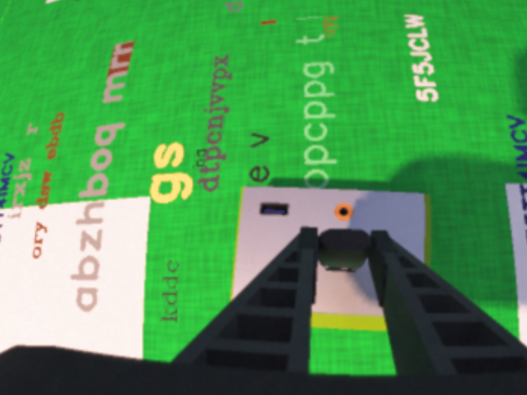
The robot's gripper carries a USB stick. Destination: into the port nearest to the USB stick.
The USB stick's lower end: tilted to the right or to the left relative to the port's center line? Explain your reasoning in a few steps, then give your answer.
Lower end at (340, 262)
30 mm back along its center line: (344, 246)
If it were straight, that would be at (339, 247)
The difference has a component of 5.0 px to the right
At about 2.97 px/mm, that's 5.0 / 2.97 = 1.7 mm
Its tail end leans asin(1.7 / 30) = 3° that way, so its lower end points to the left
=> left
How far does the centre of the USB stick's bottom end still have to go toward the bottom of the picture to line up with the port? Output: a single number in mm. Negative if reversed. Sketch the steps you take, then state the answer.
Lower end at (340, 262), port at (341, 264)
Gap along the axis ≈ 11.3 mm
Pushed straight in, it lands at (340, 267)
Its miss has a component of 2.6 px toward the bottom of the picture
Scale that way ≈ 2.29 px/mm
Offset = 2.6 / 2.29 = 1.1 mm
=> -1.1
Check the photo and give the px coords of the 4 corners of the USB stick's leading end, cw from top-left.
(325, 256), (355, 257), (355, 268), (325, 267)
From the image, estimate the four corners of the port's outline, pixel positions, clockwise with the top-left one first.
(326, 258), (355, 259), (355, 271), (326, 269)
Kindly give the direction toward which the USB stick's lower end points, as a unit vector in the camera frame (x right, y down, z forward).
[0.02, 0.23, 0.97]
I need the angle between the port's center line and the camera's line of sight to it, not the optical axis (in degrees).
9 degrees
